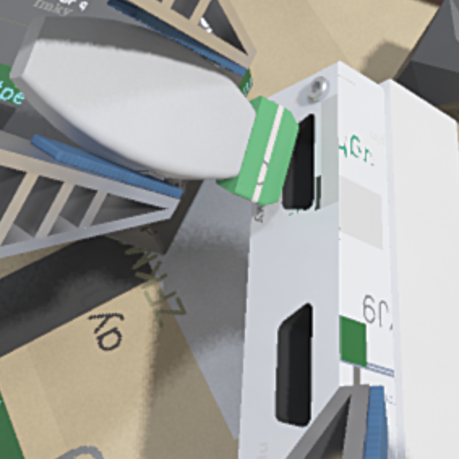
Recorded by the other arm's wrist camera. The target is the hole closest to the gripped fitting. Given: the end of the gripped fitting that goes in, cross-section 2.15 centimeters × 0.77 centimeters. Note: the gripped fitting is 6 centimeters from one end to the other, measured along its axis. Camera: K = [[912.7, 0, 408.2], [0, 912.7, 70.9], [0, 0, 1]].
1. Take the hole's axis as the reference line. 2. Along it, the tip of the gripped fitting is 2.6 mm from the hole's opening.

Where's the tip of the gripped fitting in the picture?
(279, 163)
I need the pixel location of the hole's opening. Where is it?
(298, 164)
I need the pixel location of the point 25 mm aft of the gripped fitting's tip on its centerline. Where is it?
(188, 121)
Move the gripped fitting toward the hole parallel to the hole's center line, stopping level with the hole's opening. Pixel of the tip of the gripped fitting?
(287, 167)
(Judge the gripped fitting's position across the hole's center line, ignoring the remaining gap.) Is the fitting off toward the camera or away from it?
away
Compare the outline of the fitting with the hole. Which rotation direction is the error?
Clockwise
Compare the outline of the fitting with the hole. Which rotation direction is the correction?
Counterclockwise
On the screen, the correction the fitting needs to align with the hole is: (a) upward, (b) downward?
(a) upward
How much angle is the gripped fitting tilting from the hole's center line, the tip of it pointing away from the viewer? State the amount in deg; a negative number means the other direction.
-1
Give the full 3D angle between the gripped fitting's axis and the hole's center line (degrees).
1
